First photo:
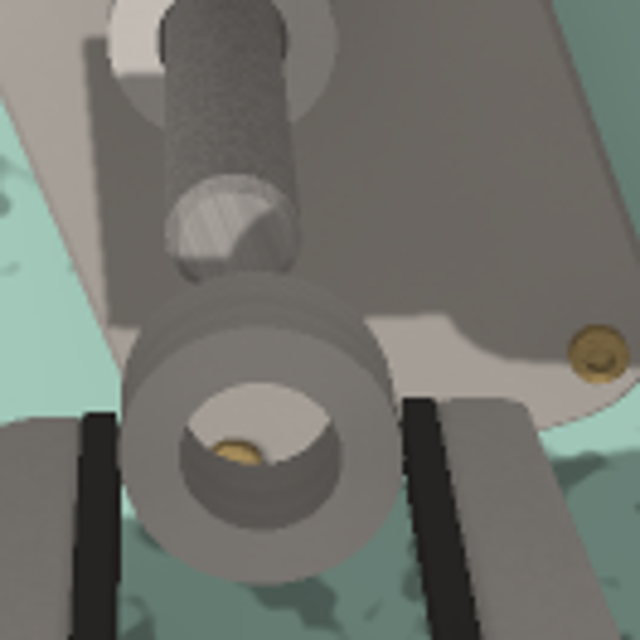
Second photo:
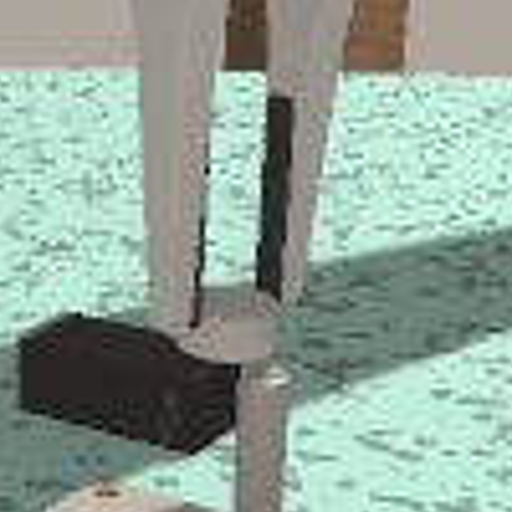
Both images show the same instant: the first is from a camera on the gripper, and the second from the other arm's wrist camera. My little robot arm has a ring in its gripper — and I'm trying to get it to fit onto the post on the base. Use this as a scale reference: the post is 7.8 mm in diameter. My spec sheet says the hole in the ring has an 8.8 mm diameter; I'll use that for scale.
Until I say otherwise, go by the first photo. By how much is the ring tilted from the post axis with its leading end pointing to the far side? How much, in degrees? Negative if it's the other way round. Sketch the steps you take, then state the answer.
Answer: If it were straight, the ring would be seen about 32° from end-on
It's seen about 29° from end-on
Its rear end leans 32 - 29 = 3° to the near side, so its leading end points to the far side
So: 3
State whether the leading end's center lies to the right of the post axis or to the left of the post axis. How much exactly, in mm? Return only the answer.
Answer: right, 0.7 mm
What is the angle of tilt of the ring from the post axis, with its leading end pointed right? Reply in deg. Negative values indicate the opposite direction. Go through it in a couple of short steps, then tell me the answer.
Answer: Leading end at (256, 393)
10 mm back along its center line: (262, 487)
If it were straight, that would be at (263, 498)
The difference has a component of 0.5 px left
At about 18.98 px/mm, that's 0.5 / 18.98 = 0.0 mm
Its rear end leans asin(0.0 / 10) = 0° that way
So: 0
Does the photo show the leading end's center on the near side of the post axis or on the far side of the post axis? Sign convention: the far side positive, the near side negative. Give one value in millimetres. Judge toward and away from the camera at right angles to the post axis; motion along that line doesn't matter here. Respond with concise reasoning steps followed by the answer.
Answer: The first photo: leading end at (256, 393), post at (234, 242)
The second photo: leading end at (224, 343), post at (265, 371)
Let g be the gap along the axis, d the offset away from the first photo's camera, and s the offset to the right in the first photo
s ≈ 0.7 mm
In the first photo it looks 8.4 mm out along the axis: 0.48 g + 0.88 d = 8.4
In the second photo it looks 3.9 mm out along the axis: 0.93 g + 0.25 d - 0.26 s = 3.9
Solving: g = 2.1 mm, d = 8.4 mm
So: 8.4
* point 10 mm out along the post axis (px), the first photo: (240, 336)
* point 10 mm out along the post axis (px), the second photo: (269, 309)
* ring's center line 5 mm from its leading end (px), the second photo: (227, 313)
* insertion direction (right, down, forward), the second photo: [-0.07, 0.93, 0.36]
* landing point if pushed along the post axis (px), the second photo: (223, 356)
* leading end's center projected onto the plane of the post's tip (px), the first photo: (255, 372)
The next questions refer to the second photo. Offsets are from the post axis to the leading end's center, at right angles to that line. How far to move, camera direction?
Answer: 5.3 mm toward the camera.
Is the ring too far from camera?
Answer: Yes
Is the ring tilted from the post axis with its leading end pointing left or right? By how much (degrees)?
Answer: left, 3°
